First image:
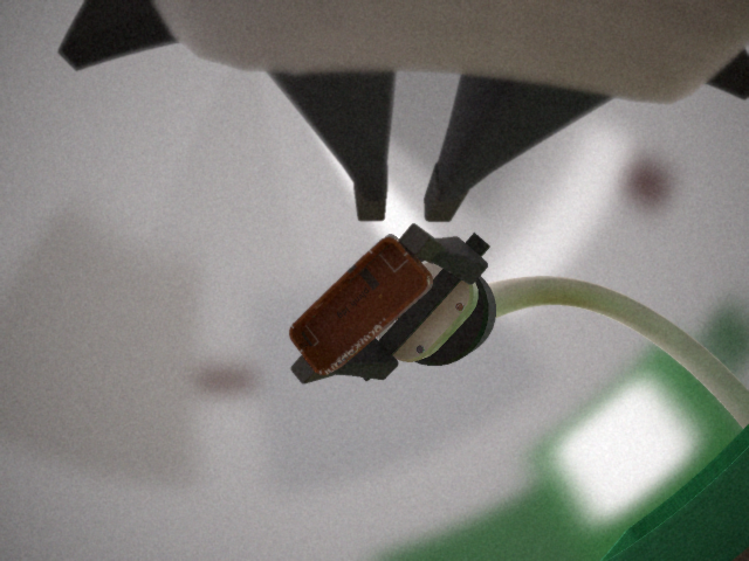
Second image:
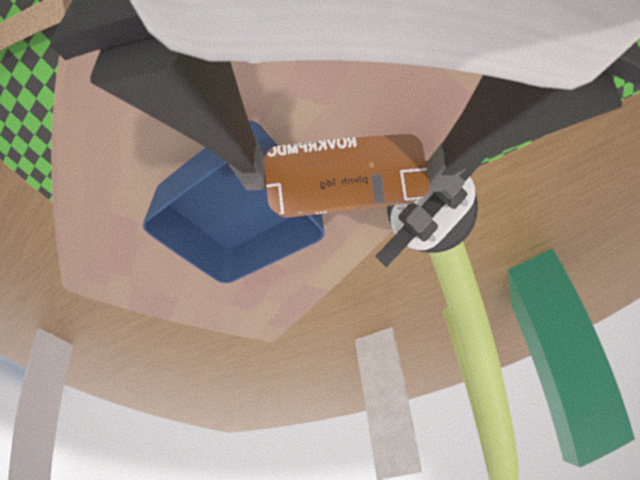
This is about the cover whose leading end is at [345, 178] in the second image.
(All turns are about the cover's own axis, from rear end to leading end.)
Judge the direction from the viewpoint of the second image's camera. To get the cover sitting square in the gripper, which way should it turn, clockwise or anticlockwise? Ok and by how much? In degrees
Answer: 7° clockwise
